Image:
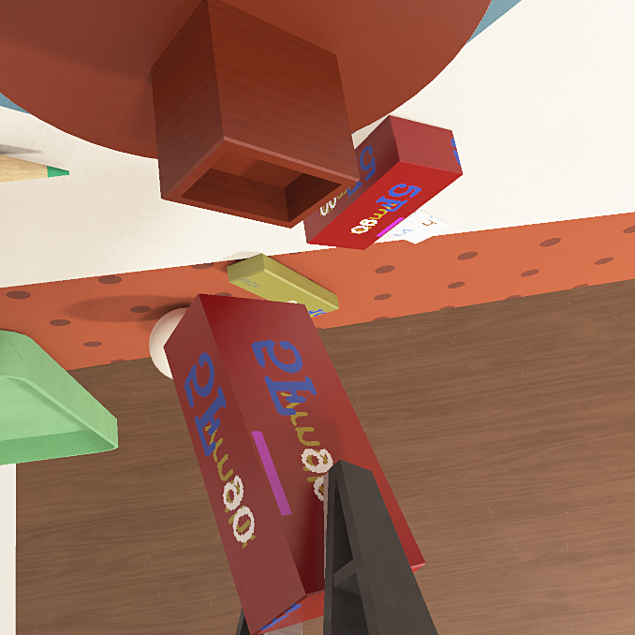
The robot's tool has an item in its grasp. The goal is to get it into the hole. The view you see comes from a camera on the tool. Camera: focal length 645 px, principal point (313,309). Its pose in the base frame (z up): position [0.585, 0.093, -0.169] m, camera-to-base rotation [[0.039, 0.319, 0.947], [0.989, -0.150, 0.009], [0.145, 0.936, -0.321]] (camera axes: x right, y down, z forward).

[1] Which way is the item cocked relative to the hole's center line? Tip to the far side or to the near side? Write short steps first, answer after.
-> If it were straight, the item would be seen about 72° from end-on
It's seen about 57° from end-on
Its rear end leans 72 - 57 = 15° to the near side, so its tip points to the far side
So: far side
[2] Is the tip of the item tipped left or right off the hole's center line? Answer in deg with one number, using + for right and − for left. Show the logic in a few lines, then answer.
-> Tip at (235,323)
30 mm back along its center line: (294,475)
If it were straight, that would be at (254,497)
The difference has a component of 41.7 px right
At about 6.34 px/mm, that's 41.7 / 6.34 = 6.6 mm
Its rear end leans asin(6.6 / 30) = 13° that way, so its tip points left
So: -13
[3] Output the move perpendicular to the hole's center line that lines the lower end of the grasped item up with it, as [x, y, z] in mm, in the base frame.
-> [-10.3, 8.5, 0.0]
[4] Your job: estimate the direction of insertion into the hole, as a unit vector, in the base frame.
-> [0.00, 0.00, -1.00]
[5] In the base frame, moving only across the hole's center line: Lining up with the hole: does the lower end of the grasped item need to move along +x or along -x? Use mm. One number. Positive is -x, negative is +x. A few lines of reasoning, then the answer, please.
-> Move right ≈ 7.6 mm, along [0.08, 1.00, 0.00]
Move to the far side ≈ -11.0 mm, along [1.00, -0.08, 0.00]
x: 7.6 × 0.08 + -11.0 × 1.0 = -10.4 mm
So: 10.4
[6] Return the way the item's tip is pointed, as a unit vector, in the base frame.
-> [0.24, -0.24, -0.94]
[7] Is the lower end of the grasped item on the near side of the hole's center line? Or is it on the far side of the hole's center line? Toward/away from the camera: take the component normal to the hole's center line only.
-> far side
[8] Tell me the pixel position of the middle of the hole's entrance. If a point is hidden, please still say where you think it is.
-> (262,190)
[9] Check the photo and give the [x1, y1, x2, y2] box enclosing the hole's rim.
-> [180, 150, 341, 222]
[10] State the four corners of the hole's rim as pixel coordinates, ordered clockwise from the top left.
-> (180,197), (228,150), (341,184), (289,222)
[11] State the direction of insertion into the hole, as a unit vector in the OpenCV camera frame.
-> [-0.14, -0.94, 0.32]
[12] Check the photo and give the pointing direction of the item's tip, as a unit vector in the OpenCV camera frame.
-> [-0.36, -0.77, 0.53]
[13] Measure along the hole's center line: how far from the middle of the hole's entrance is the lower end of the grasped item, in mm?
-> 19.8 mm
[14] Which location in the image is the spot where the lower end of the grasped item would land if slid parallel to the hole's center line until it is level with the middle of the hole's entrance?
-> (224,224)
